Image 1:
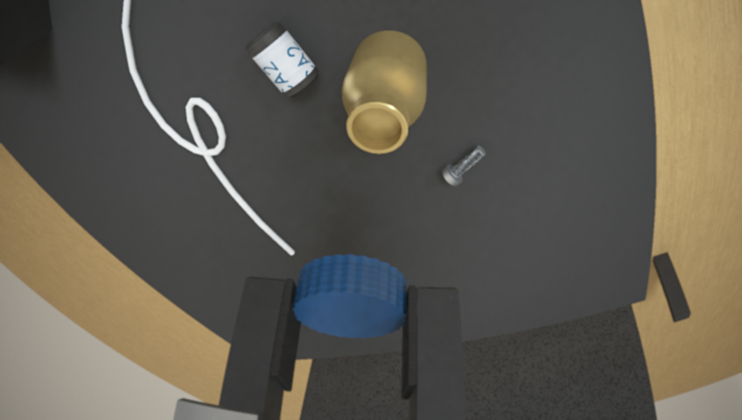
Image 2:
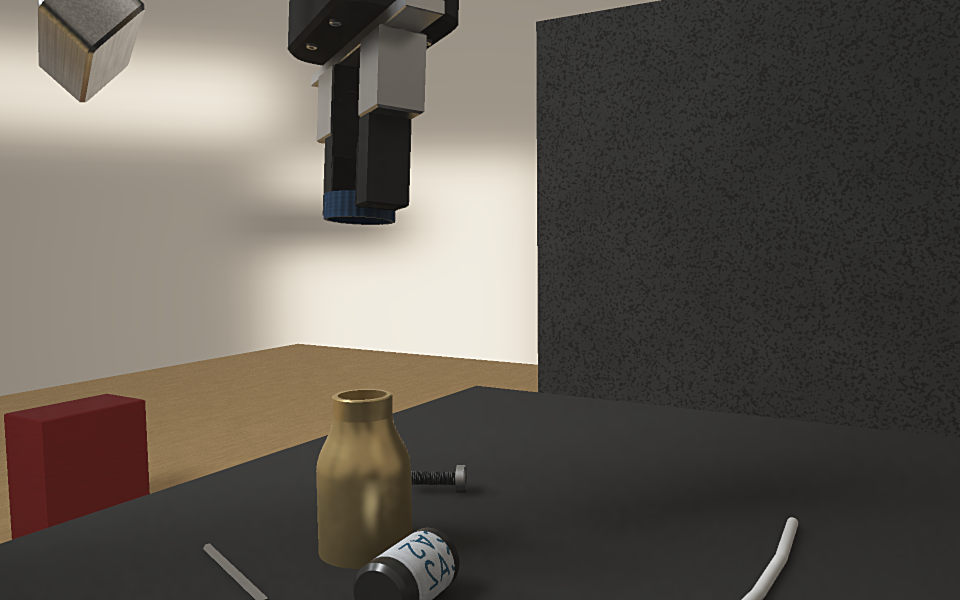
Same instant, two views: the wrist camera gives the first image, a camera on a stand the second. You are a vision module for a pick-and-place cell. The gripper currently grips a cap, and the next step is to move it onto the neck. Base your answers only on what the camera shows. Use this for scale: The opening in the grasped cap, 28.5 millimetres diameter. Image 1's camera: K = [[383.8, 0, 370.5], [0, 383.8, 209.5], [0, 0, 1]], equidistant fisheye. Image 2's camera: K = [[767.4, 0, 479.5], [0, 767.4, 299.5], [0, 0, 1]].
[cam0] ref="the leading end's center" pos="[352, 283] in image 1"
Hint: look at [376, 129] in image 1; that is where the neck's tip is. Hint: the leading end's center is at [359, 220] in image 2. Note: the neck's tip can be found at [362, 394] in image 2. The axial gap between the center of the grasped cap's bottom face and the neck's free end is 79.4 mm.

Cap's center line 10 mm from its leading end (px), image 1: [349, 314]
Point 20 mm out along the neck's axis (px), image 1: [371, 157]
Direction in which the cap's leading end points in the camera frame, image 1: [0.05, -0.77, 0.64]
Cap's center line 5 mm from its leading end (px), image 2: [359, 209]
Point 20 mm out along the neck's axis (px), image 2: [361, 351]
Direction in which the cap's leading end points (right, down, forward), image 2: [-0.03, 1.00, -0.02]
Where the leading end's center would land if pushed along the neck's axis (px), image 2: [363, 393]
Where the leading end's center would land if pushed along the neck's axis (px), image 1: [380, 132]
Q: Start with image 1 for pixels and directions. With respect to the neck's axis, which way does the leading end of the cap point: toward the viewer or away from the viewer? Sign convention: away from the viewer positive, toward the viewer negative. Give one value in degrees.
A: -4
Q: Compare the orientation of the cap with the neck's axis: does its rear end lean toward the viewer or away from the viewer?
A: Away
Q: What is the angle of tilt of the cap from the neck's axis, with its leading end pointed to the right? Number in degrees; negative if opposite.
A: -5
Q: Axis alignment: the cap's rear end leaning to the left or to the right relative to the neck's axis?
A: Right
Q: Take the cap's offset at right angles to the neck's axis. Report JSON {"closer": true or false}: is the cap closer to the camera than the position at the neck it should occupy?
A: {"closer": false}
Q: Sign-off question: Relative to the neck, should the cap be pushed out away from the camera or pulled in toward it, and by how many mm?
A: In toward the camera, 1.0 mm
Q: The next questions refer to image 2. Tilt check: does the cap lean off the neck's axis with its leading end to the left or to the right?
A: Left
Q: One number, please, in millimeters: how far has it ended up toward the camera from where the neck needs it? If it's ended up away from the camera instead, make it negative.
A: -1.9 mm
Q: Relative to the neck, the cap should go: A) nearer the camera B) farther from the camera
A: A
